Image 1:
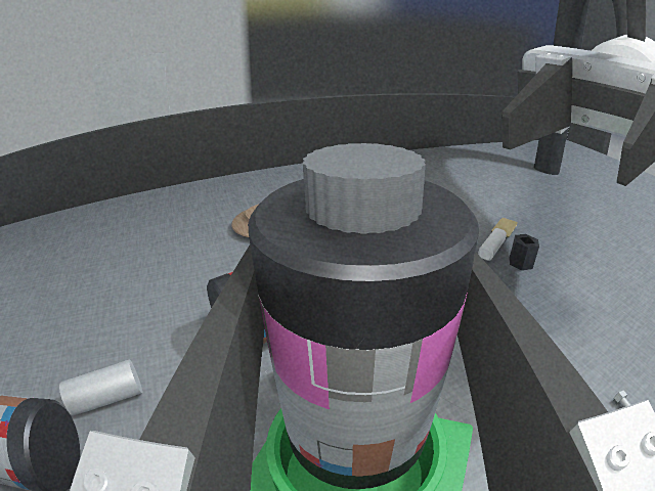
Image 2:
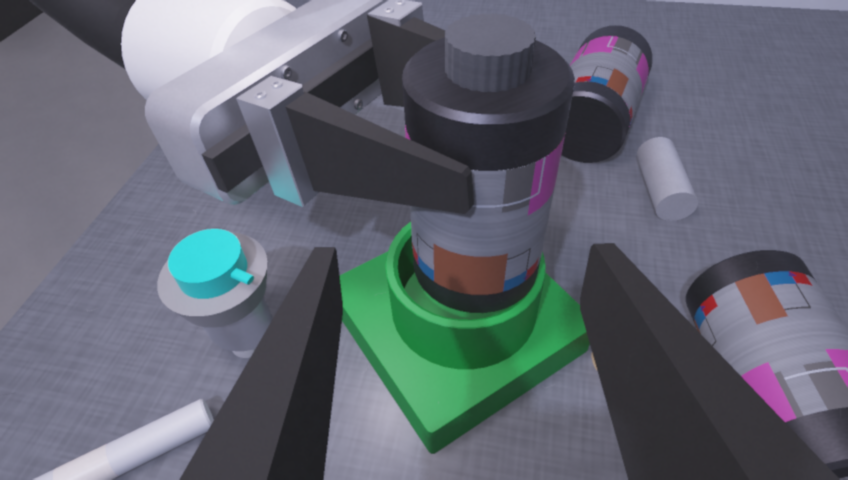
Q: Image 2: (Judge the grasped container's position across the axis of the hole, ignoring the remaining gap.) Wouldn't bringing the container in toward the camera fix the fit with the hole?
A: No

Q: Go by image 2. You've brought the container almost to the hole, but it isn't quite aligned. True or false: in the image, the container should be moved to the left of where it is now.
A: True
